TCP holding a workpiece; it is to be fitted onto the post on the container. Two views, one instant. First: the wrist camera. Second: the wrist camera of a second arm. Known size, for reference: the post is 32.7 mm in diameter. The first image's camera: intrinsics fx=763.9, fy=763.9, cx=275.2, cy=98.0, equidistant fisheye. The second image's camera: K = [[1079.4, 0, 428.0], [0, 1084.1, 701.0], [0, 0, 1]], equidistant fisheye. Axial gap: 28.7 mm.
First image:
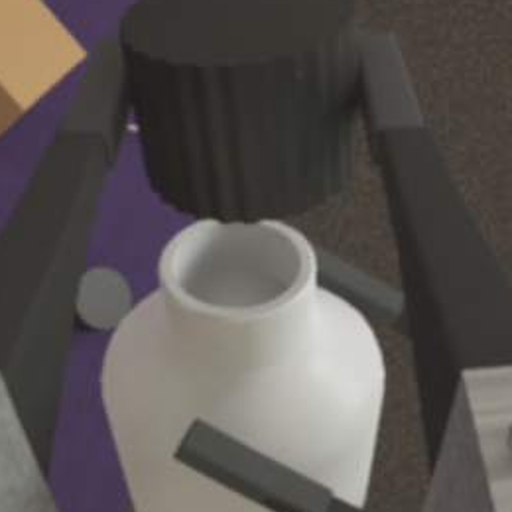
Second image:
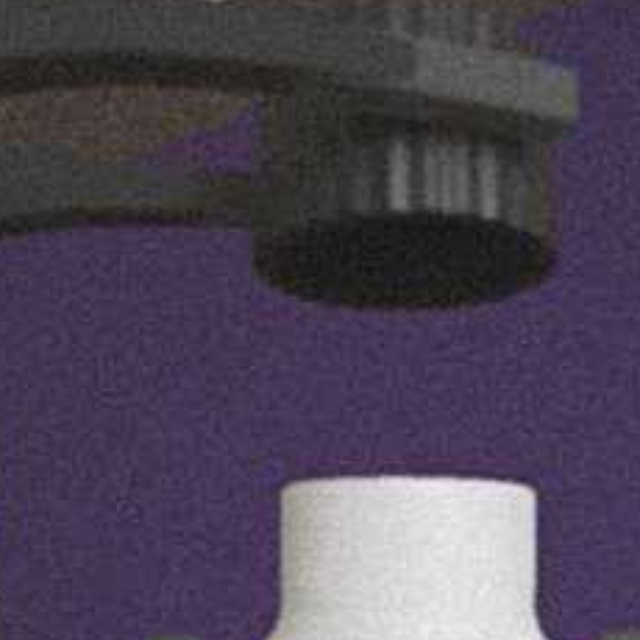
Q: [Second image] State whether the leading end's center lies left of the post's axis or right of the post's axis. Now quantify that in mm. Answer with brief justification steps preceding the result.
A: Leading end at (405, 266), post at (408, 489)
Gap along the axis ≈ 28.7 mm
Pushed straight on, it lands at (402, 486)
Its miss has a component of 6.7 px left
Scale that way ≈ 7.81 px/mm
Offset = 6.7 / 7.81 = 0.9 mm
=> 0.9 mm left
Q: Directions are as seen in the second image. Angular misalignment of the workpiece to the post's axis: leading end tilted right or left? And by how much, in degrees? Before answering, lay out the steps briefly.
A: Leading end at (405, 266)
20 mm back along its center line: (404, 130)
If it were straight, that would be at (407, 126)
The difference has a component of 3.5 px left
At about 7.57 px/mm, that's 3.5 / 7.57 = 0.5 mm
Its back end leans asin(0.5 / 20) = 1° that way, so its leading end points right
=> 1° right
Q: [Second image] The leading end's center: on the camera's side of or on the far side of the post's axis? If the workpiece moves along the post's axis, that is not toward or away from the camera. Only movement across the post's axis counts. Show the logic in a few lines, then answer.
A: The second image: leading end at (405, 266), post at (408, 489)
The first image: leading end at (252, 155), post at (236, 262)
Let g be the gap along the axis, d the offset away from the second image's camera, and s the offset to the right in the second image
s ≈ -0.9 mm
In the second image it looks 28.9 mm out along the axis: 1.0 g - 0.08 d = 28.9
In the first image it looks 3.7 mm across the axis (right is positive): -0.92 d + 0.4 s = 3.7
Solving: g = 28.5 mm, d = -4.4 mm
=> Camera's side
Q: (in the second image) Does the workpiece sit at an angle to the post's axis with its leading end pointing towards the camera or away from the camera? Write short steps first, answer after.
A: Leading end at (405, 266)
20 mm back along its center line: (404, 130)
If it were straight, that would be at (407, 126)
The difference has a component of 3.7 px away from the camera
At about 2.9 px/mm, that's 3.7 / 2.9 = 1.3 mm
Its back end leans asin(1.3 / 20) = 4° that way, so its leading end points towards the camera
=> Towards
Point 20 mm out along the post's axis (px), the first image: (233, 185)
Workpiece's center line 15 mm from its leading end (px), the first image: (244, 83)
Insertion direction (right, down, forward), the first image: [0.00, 0.86, 0.51]
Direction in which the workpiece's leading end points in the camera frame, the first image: [0.07, 0.86, 0.51]
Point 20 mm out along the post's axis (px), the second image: (410, 338)
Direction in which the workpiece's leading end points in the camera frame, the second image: [0.01, 1.00, 0.05]
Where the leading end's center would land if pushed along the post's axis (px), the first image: (255, 269)
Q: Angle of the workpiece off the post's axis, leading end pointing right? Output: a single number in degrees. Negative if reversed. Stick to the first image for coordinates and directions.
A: 4
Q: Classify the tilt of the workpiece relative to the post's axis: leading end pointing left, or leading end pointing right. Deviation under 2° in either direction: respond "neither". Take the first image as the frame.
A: Right
